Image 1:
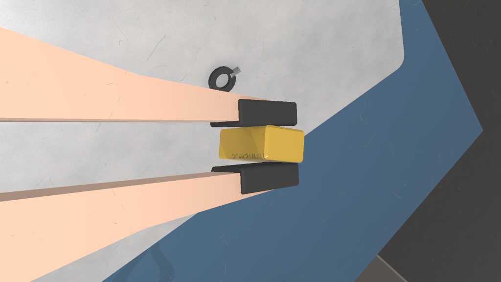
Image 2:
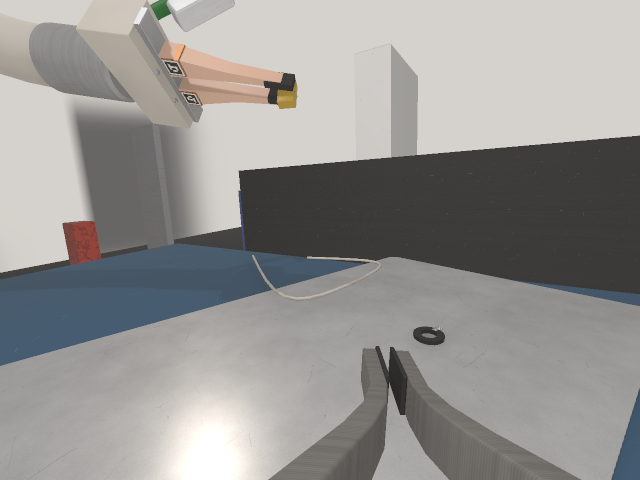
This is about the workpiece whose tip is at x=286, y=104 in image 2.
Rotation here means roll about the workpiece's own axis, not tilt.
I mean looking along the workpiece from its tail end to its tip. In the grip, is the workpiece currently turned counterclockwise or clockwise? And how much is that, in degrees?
Clockwise, 7°
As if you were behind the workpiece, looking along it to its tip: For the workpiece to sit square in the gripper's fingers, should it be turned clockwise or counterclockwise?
Counterclockwise
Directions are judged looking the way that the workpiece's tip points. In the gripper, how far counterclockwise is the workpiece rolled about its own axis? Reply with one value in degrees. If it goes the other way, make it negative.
-7
